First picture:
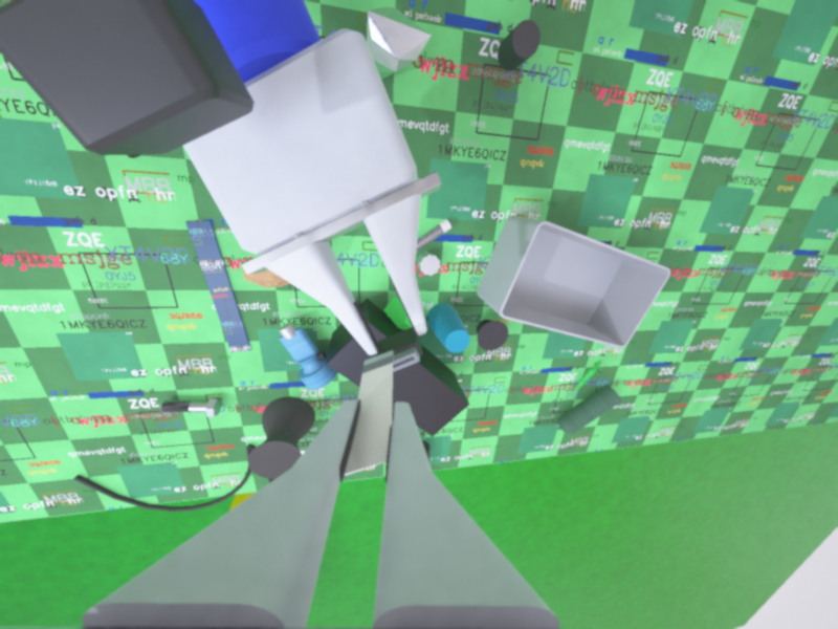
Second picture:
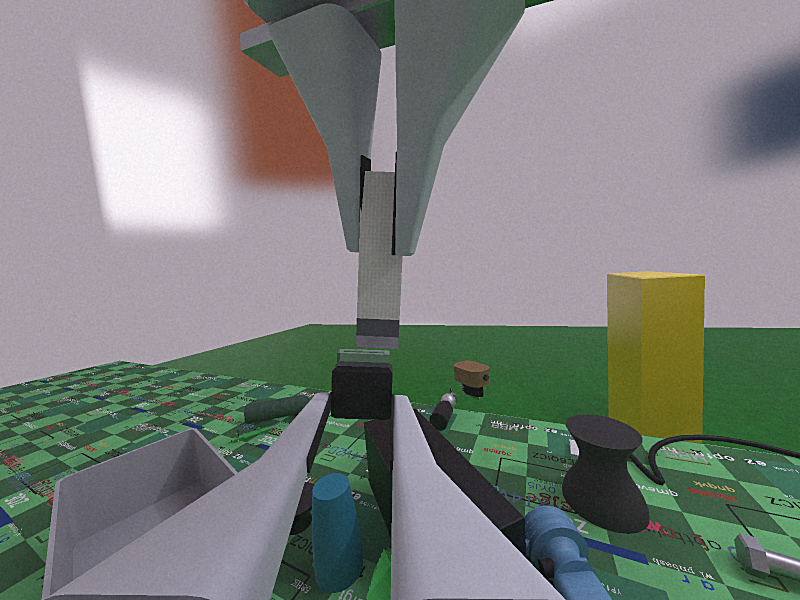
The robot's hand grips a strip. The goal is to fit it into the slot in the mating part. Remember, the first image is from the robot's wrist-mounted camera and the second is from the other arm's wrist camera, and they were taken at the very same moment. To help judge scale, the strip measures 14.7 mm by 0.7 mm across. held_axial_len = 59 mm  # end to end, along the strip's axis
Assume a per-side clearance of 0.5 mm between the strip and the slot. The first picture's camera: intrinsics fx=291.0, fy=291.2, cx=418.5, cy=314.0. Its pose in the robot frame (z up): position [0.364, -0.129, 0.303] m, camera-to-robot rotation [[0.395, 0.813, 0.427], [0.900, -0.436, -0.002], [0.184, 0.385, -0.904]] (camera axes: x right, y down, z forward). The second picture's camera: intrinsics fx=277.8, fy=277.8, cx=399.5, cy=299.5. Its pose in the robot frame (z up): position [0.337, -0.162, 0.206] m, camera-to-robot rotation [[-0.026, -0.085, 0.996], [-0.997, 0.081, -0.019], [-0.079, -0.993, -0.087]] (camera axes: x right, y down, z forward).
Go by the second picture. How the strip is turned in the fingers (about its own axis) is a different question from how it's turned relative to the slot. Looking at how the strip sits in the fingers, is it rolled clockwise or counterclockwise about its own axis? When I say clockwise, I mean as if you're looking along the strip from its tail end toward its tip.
counterclockwise
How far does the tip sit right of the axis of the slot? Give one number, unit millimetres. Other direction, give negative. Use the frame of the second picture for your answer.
5
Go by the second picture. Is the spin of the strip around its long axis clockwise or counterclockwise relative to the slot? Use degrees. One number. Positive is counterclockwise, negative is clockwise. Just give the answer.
-2
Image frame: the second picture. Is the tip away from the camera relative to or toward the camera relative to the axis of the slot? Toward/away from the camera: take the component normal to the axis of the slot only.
toward
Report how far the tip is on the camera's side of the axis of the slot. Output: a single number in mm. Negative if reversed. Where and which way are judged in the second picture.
12
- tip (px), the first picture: (378, 356)
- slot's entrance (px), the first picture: (399, 364)
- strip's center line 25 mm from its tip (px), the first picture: (375, 391)
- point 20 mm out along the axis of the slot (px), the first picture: (400, 390)
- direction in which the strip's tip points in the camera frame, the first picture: [-0.07, -0.43, 0.90]
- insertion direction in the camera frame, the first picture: [-0.07, -0.43, 0.90]
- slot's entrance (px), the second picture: (364, 351)
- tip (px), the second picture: (377, 347)
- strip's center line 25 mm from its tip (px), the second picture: (379, 275)
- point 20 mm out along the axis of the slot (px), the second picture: (365, 300)
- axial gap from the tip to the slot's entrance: 5 mm
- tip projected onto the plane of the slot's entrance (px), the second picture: (376, 361)
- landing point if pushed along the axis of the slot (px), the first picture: (379, 350)
